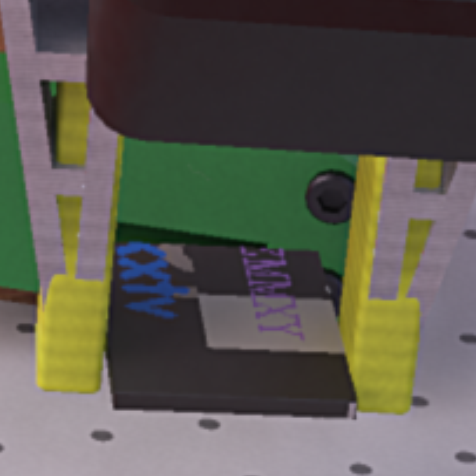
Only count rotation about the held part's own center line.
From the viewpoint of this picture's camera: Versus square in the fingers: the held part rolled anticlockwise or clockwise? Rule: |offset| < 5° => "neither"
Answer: neither
